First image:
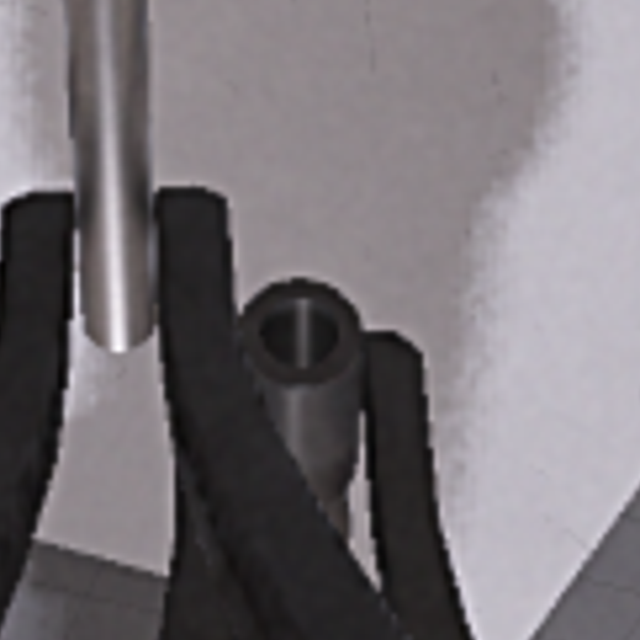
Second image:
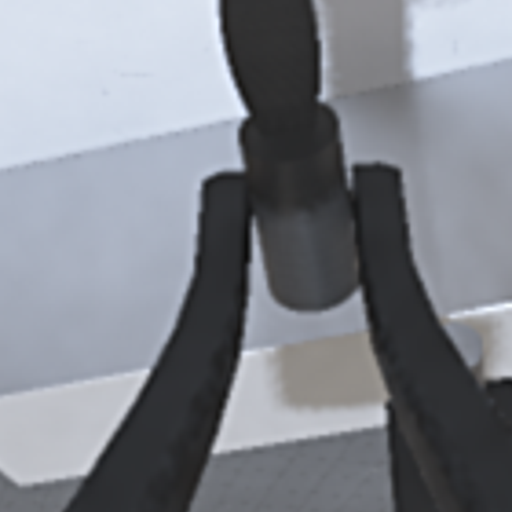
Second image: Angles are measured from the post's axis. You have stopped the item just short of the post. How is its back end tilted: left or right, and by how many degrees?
Left, 2°

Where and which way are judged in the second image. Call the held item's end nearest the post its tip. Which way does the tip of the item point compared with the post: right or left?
Right

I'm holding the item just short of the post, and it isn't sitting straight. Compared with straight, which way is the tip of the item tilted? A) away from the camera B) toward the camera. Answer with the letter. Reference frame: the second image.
B

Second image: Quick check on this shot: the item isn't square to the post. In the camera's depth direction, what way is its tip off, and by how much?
Toward the camera, 11°

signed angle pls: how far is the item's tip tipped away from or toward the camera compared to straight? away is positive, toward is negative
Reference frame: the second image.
-11°

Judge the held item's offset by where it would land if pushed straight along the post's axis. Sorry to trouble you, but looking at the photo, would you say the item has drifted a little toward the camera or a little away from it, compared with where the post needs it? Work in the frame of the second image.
away

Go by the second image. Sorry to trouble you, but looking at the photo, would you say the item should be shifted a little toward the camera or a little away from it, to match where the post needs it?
toward

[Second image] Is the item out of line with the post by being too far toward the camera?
No

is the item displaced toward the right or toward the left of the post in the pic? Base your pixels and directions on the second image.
toward the left
